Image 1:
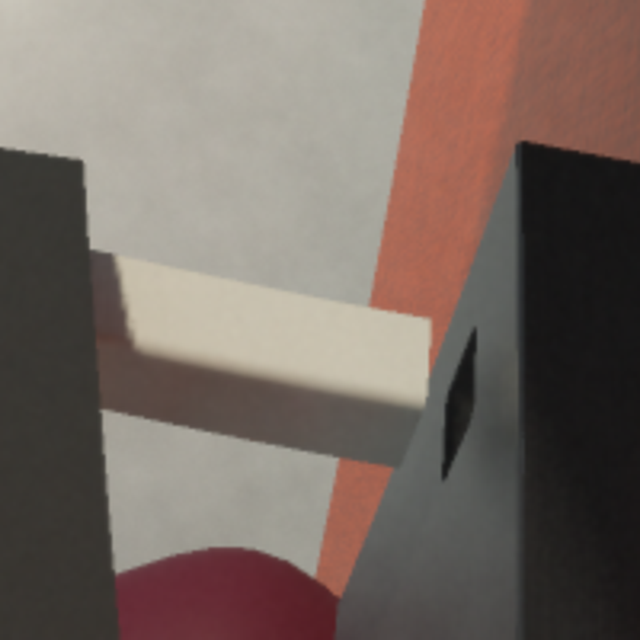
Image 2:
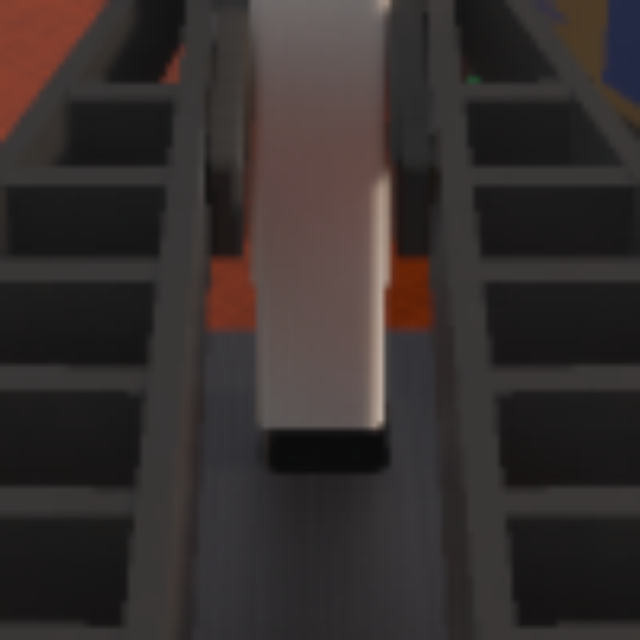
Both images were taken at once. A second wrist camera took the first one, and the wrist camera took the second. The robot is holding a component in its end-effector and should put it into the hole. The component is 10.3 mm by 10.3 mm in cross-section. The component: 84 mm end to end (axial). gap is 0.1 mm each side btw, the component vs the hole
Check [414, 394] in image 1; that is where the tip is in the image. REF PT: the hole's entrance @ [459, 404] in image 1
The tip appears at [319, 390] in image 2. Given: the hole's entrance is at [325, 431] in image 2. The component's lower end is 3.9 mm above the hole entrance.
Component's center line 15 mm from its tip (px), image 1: [243, 361]
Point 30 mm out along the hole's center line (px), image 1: [115, 336]
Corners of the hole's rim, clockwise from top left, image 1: [476, 320], [474, 412], [441, 487], [445, 397]
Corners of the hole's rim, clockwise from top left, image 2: [264, 392], [386, 392], [389, 472], [261, 472]
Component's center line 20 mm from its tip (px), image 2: [319, 191]
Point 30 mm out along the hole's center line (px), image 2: [326, 129]
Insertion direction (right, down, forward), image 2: [0.00, 0.88, 0.47]
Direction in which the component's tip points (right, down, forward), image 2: [0.00, 0.88, 0.47]
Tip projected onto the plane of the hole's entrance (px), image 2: [319, 426]
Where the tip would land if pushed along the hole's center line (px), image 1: [457, 401]

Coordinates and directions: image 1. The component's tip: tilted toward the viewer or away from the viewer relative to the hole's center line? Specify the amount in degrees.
0.0 degrees

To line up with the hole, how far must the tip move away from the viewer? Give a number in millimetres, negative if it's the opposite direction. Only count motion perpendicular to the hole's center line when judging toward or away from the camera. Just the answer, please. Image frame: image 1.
-0.8

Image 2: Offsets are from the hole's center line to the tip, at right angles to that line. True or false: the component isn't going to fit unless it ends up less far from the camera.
True
